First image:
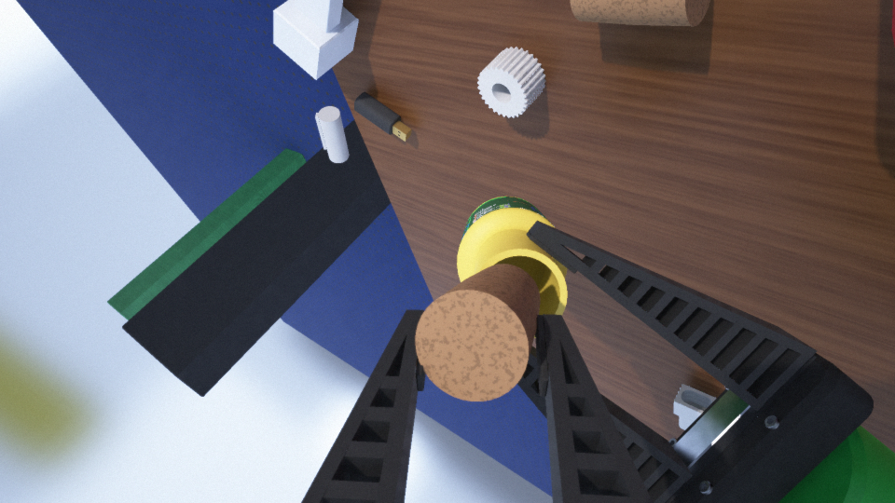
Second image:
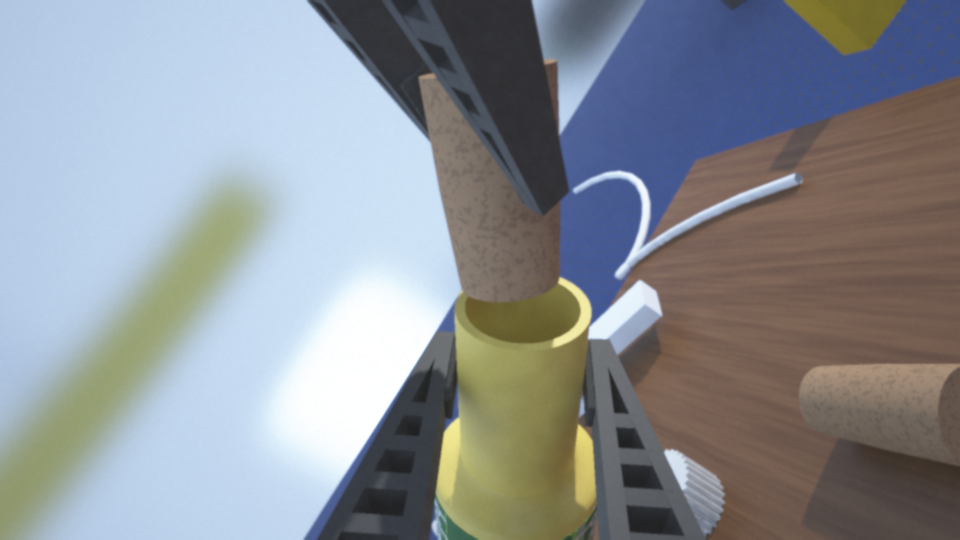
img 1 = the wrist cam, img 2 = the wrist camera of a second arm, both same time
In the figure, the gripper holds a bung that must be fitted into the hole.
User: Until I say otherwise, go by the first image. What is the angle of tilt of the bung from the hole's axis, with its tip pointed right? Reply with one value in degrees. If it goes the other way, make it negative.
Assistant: +12
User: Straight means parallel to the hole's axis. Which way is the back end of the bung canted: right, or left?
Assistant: It's canted left.
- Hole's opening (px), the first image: [519, 295]
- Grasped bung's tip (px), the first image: [504, 298]
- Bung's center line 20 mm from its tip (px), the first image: [491, 316]
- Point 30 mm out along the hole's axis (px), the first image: [526, 324]
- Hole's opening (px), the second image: [522, 306]
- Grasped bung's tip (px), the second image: [509, 280]
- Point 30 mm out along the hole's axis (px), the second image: [527, 182]
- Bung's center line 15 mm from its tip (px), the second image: [503, 216]
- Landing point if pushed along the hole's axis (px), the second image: [509, 295]
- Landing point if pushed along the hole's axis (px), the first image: [504, 295]
